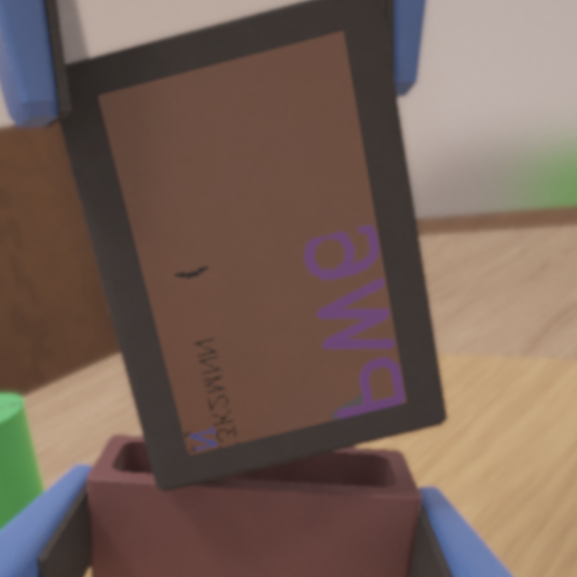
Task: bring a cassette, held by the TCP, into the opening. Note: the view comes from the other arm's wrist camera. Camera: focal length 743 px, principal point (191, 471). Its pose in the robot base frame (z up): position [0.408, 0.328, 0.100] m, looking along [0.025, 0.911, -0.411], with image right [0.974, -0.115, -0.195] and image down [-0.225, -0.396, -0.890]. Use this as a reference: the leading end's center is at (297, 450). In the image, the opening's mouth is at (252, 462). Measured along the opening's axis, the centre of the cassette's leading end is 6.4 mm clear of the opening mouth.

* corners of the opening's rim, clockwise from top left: (124, 440), (387, 454), (399, 488), (108, 471)
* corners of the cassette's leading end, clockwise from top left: (163, 474), (422, 411), (445, 424), (162, 492)
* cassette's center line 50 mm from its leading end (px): (227, 125)
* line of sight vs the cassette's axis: 75.1°
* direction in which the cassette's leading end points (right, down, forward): [0.24, 0.94, 0.25]
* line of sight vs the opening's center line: 67.5°
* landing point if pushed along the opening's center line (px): (294, 486)
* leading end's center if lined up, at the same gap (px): (254, 428)
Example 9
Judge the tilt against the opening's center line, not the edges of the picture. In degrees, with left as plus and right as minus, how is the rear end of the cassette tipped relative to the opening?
+15.7°
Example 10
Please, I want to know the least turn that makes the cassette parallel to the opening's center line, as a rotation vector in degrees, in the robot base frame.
[10, 14, -2]
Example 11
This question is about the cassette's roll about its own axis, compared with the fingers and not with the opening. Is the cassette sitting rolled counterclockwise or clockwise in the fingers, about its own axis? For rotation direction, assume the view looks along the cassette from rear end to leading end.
clockwise
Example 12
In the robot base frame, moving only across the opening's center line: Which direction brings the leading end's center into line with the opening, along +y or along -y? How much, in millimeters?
+y, 10.7 mm
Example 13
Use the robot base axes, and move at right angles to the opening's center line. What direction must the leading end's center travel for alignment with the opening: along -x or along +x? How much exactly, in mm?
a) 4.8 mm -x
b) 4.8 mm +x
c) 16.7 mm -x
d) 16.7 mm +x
a
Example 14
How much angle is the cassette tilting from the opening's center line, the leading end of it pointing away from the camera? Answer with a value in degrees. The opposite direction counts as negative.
-6.3
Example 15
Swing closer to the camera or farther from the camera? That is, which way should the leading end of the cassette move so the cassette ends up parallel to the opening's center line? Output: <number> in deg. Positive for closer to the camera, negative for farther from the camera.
-6.3
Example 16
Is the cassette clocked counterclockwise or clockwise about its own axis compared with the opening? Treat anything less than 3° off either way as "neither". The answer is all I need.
counterclockwise
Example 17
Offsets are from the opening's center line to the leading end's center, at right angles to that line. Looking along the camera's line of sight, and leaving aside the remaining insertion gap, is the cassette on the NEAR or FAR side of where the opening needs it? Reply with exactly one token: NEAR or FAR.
NEAR
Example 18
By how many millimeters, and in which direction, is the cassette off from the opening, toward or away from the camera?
9.2 mm toward the camera
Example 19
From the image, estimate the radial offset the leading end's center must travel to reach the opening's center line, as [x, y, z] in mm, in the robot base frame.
[-4.8, 10.7, 1.0]
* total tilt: 16.9°
